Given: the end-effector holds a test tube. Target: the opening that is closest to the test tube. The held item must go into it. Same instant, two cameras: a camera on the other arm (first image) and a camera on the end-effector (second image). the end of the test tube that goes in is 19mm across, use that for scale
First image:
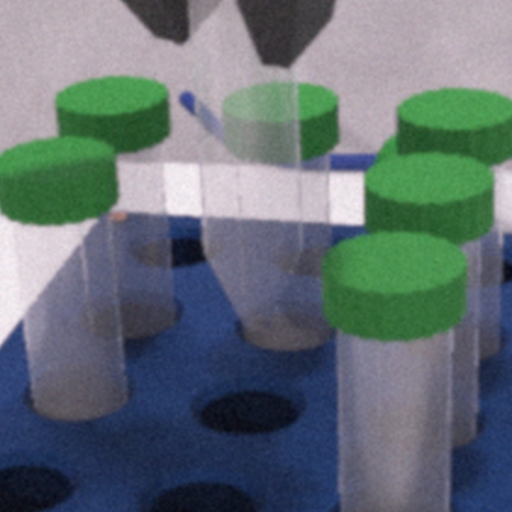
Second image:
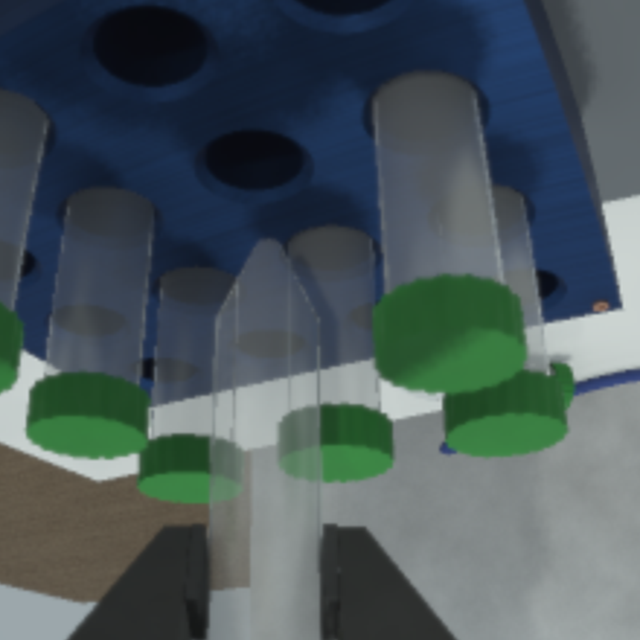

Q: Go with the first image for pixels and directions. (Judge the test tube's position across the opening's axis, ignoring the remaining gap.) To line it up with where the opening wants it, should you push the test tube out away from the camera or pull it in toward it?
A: Pull in
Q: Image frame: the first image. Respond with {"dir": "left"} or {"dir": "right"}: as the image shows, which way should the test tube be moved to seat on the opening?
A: {"dir": "left"}
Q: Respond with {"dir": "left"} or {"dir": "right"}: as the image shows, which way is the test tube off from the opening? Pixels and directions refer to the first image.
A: {"dir": "right"}
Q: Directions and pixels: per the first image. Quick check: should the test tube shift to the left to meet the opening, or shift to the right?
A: It should shift to the left.
